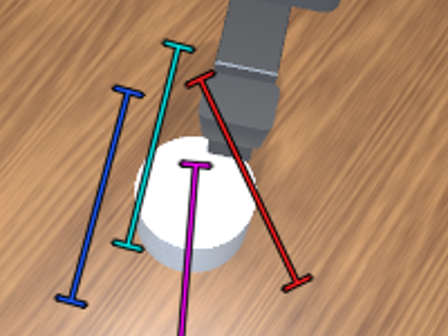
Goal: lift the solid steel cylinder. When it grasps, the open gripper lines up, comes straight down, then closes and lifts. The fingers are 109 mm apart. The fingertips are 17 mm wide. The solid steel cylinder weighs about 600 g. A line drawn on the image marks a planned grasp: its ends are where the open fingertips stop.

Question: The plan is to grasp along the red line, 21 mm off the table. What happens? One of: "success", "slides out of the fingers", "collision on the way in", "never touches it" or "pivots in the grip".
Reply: slides out of the fingers
